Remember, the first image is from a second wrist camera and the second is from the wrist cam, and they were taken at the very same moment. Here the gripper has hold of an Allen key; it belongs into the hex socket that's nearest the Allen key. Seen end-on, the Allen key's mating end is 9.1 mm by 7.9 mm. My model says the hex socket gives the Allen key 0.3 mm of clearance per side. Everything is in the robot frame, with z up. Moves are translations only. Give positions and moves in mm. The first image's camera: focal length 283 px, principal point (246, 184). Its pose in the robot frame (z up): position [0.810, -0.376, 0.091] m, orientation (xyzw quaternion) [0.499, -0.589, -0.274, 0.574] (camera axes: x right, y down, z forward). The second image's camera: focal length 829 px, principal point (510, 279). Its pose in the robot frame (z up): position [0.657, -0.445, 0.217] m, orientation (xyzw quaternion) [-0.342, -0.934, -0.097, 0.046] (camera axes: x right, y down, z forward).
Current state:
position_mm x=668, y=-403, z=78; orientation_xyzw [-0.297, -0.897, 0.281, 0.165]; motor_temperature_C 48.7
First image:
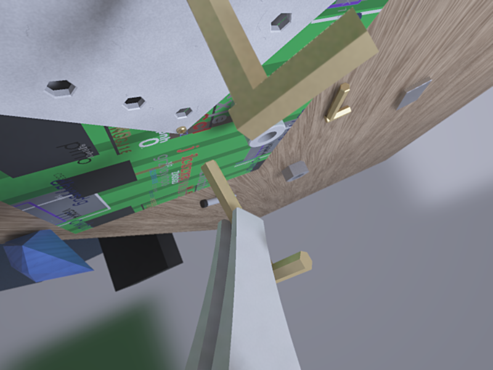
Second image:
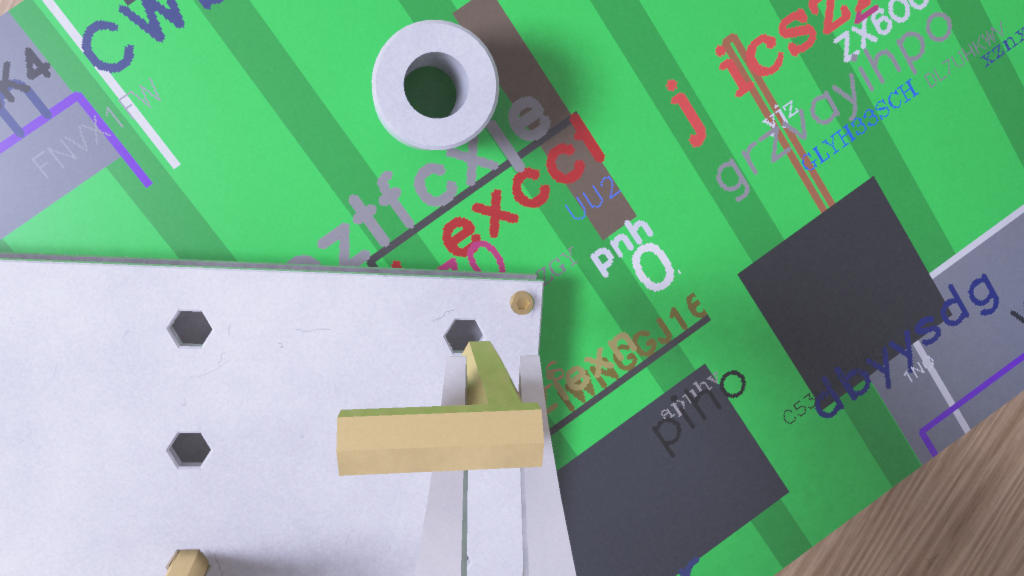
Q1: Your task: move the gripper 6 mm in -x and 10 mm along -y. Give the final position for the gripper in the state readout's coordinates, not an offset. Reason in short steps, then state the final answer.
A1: Now at x=668, y=-403, z=78
Move by x=-6, y=-10, z=0
x: 668 - 6 = 662
y: -403 - 10 = -413
z: 78 + 0 = 78
Answer: x=662, y=-413, z=78
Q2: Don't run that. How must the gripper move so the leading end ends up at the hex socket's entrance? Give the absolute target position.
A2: x=669, y=-402, z=47
